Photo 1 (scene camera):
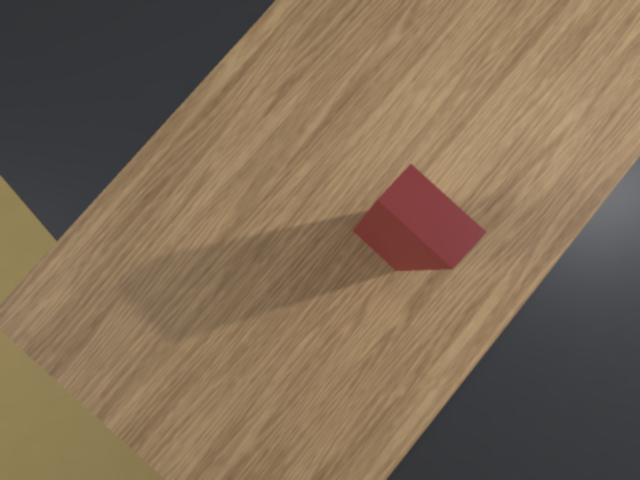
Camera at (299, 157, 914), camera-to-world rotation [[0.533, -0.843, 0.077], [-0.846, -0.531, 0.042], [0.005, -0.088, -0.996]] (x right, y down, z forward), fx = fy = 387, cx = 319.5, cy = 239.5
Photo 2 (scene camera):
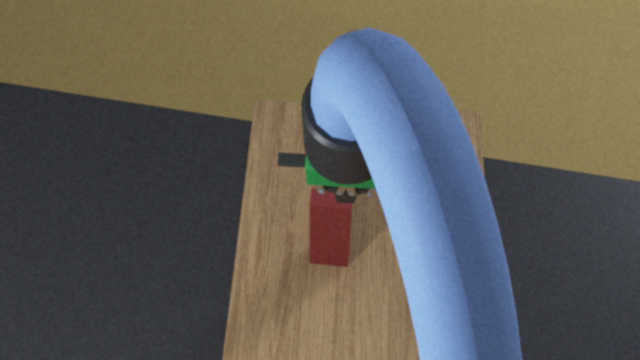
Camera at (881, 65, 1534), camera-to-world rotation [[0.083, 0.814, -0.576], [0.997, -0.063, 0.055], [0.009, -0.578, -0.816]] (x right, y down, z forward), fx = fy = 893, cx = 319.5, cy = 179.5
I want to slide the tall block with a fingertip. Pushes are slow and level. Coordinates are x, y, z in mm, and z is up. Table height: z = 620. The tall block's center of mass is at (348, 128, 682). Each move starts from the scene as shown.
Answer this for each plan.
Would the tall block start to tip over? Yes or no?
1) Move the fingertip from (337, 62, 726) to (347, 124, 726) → Yes
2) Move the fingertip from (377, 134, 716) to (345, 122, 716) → Yes
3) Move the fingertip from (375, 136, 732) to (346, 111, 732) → Yes
